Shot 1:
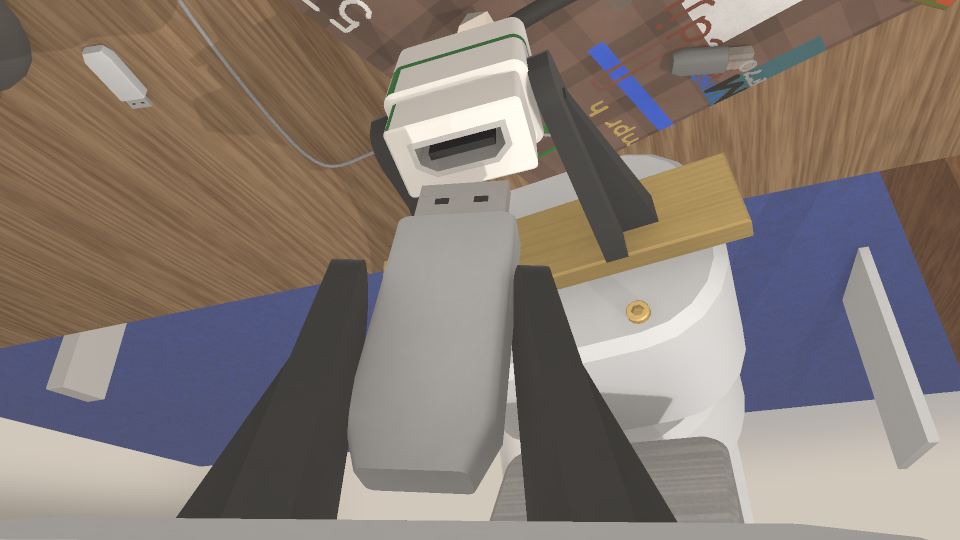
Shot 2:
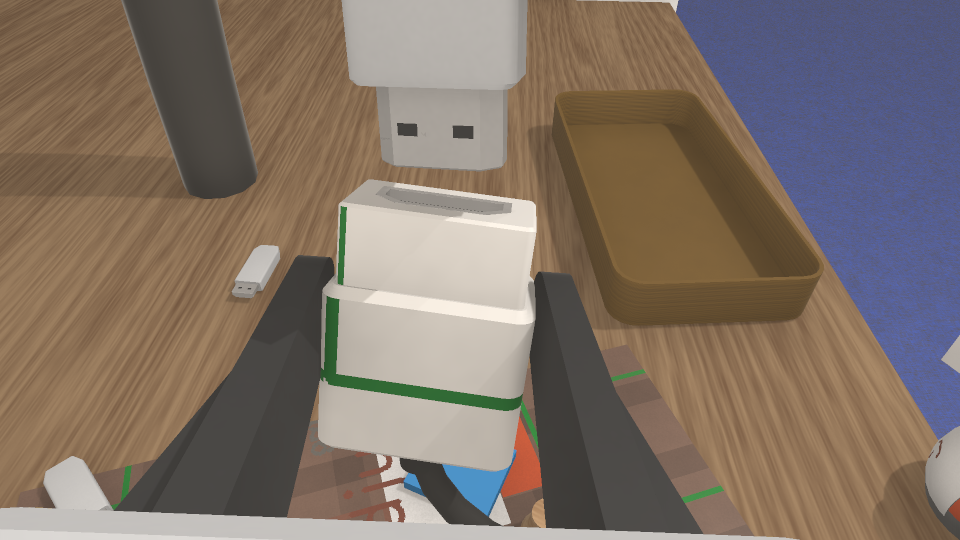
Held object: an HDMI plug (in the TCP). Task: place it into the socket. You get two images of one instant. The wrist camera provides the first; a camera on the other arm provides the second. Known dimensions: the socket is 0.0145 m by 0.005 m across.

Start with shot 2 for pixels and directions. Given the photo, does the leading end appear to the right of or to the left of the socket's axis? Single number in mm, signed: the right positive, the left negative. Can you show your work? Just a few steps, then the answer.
Leading end at [442, 163], socket at [444, 201]
Gap along the axis ≈ 5.5 mm
Pushed straight in, it lands at [437, 210]
Its miss has a component of 5.7 px to the left
Scale that way ≈ 8.41 px/mm
Offset = 5.7 / 8.41 = 0.7 mm
Final answer: -0.7
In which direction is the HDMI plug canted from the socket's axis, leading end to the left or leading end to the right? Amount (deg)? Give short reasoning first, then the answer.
Leading end at [442, 163]
10 mm back along its center line: [438, 71]
If it were straight, that would be at [451, 71]
The difference has a component of 12.3 px to the left
At about 9.45 px/mm, that's 12.3 / 9.45 = 1.3 mm
Its back end leans asin(1.3 / 10) = 7° that way, so its leading end points to the right
Final answer: Right, 7 degrees
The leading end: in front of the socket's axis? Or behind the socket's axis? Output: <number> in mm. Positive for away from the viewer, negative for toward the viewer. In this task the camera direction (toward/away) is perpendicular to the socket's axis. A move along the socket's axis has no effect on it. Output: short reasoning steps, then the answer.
Shot 2: leading end at [442, 163], socket at [444, 201]
Shot 1: leading end at [467, 192], socket at [461, 151]
Let g be the gap along the axis, d the offset away from shot 2's camera, and s the offset to the right in shot 2
s ≈ -0.7 mm
In shot 2 it looks 4.2 mm out along the axis: 0.97 g + 0.26 d = 4.2
In shot 1 it looks 6.4 mm out along the axis: 0.5 g - 0.76 d - 0.43 s = 6.4
Solving: g = 5.5 mm, d = -4.4 mm
Final answer: -4.4
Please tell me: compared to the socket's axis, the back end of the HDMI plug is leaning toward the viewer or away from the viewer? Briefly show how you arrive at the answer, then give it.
If it were straight, the HDMI plug would be seen about 79° from end-on
It's seen about 73° from end-on
Its back end leans 79 - 73 = 6° toward the viewer, so its leading end points away from the viewer
Final answer: Toward
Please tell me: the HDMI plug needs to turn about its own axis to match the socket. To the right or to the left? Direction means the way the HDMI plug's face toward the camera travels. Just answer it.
Right
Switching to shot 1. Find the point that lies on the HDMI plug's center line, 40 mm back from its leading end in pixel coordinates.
[425, 418]
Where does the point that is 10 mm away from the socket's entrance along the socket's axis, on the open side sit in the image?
[458, 184]
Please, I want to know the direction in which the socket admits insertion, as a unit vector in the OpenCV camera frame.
[0.03, -0.64, 0.76]
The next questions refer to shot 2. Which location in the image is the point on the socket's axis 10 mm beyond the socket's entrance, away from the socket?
[452, 118]
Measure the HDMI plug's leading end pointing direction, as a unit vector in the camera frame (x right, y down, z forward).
[0.01, 0.90, 0.44]
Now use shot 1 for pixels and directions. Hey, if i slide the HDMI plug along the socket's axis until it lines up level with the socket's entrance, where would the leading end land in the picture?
[468, 174]
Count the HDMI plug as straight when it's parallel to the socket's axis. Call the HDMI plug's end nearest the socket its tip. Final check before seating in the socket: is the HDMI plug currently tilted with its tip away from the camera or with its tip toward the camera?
It is tilted with its tip 8° toward the camera.
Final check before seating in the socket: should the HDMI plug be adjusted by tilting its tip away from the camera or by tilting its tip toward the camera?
It should be adjusted by tilting its tip 8° away from the camera.
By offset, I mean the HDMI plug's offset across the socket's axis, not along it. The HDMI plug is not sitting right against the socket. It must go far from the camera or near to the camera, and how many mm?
Near to the camera, by 4.2 mm.
